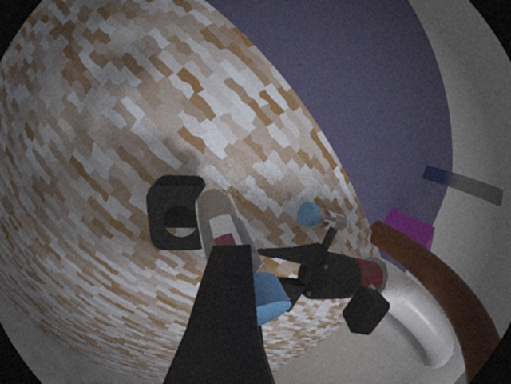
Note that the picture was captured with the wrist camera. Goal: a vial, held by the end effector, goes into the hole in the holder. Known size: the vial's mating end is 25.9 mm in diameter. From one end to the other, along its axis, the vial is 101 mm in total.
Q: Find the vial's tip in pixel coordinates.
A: [209, 187]

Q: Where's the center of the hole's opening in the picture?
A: [180, 222]

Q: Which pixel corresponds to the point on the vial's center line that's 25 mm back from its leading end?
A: [214, 206]

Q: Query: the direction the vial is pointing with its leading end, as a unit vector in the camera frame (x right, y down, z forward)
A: [-0.35, -0.52, 0.77]

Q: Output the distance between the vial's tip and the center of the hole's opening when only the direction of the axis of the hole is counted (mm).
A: 4.2

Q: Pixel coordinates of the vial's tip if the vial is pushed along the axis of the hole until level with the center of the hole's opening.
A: [208, 186]

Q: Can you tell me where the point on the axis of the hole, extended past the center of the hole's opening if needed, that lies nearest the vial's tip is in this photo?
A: [179, 224]

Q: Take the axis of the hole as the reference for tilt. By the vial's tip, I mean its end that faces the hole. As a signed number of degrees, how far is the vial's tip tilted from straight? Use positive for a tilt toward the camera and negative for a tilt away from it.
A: +16°

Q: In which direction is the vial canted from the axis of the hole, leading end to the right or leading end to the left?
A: left

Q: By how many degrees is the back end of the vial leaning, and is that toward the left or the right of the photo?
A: 4°, toward the right.

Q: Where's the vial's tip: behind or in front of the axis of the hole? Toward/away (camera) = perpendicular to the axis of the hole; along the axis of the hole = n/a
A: in front

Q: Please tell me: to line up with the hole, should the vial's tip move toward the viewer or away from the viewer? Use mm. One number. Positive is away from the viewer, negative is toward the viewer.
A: +31.2
